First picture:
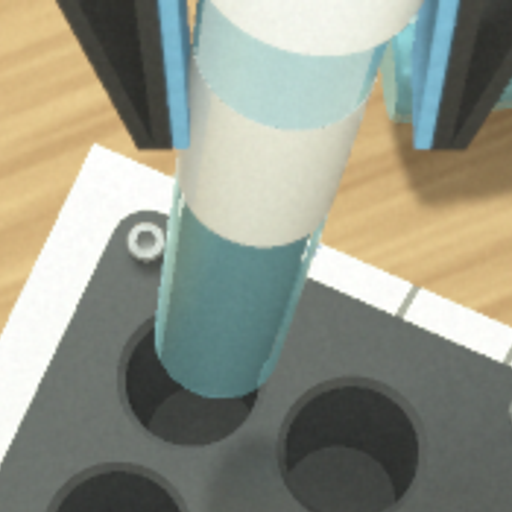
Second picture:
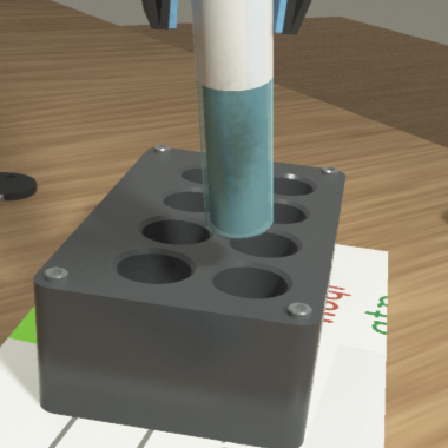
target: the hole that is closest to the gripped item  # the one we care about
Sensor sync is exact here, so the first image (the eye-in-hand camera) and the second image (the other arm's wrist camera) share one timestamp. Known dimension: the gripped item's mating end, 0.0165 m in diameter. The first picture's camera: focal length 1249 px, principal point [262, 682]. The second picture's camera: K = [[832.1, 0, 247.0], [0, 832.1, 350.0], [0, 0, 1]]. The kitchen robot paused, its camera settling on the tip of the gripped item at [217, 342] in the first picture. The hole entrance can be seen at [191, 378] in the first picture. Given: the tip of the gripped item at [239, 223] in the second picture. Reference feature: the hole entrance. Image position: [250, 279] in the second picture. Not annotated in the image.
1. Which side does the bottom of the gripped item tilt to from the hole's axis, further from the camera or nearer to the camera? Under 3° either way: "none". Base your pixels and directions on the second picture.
Further
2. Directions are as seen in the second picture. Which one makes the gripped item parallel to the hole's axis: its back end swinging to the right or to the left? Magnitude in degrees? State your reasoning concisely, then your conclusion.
Bottom at [239, 223]
30 mm back along its center line: [235, 105]
If it were straight, that would be at [249, 98]
The difference has a component of 13.4 px to the left
At about 4.5 px/mm, that's 13.4 / 4.5 = 3.0 mm
Its back end leans asin(3.0 / 30) = 6° that way, so its bottom points to the right
=> Right, 6°
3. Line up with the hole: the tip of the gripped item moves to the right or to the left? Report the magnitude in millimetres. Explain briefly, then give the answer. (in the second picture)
Bottom at [239, 223], hole at [250, 279]
Gap along the axis ≈ 15.2 mm
Pushed straight in, it lands at [234, 279]
Its miss has a component of 16.1 px to the left
Scale that way ≈ 3.95 px/mm
Offset = 16.1 / 3.95 = 4.1 mm
=> Right, 4.1 mm
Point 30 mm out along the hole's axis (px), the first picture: [177, 296]
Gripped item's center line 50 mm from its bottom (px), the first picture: [277, 86]
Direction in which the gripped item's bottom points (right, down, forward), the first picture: [-0.15, 0.21, 0.97]
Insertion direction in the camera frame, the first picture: [0.00, 0.08, 1.00]
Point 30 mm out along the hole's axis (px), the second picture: [261, 164]
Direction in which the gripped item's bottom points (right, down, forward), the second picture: [0.02, 0.77, 0.64]
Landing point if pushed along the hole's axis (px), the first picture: [221, 380]
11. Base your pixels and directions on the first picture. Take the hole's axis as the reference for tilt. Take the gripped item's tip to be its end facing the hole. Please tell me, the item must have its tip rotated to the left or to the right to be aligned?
To the right.
